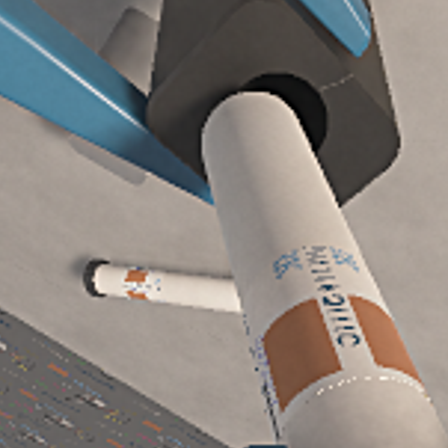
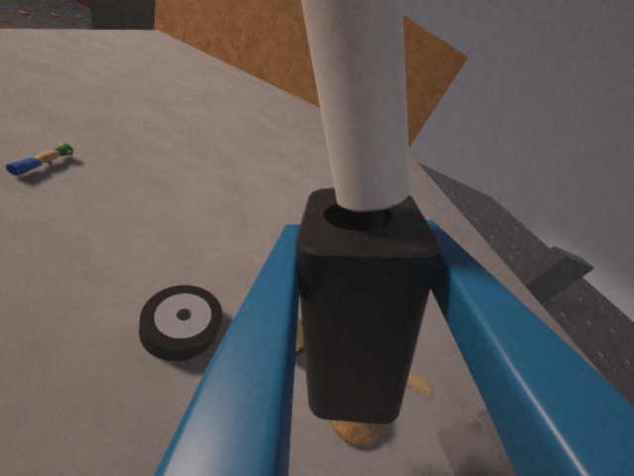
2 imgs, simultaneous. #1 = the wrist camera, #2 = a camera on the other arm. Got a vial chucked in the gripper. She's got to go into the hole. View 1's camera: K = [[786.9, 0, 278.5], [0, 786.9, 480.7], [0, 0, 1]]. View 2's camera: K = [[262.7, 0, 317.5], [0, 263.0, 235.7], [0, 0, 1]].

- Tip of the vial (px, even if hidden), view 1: (251, 142)
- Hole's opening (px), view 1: (276, 124)
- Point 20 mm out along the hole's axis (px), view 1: (279, 176)
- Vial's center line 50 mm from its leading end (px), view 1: (296, 270)
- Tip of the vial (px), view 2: (372, 198)
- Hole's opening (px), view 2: (357, 214)
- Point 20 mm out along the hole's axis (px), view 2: (360, 150)
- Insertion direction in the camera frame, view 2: [0.02, 0.87, 0.50]
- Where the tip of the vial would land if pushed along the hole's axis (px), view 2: (370, 220)
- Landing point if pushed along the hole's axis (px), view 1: (250, 124)
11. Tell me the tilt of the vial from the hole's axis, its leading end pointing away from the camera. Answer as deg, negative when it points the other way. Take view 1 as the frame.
6
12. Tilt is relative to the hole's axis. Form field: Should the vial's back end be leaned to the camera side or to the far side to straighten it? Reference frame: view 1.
The back end should be leaned 6° to the far side.
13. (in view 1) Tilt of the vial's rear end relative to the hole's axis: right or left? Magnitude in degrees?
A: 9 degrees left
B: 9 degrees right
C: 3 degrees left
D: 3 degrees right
B
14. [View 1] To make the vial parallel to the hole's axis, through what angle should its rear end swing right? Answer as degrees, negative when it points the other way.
-9
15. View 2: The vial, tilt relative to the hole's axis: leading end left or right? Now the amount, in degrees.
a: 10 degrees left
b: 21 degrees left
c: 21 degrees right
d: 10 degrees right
d
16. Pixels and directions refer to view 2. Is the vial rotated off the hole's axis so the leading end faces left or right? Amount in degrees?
Right, 10 degrees
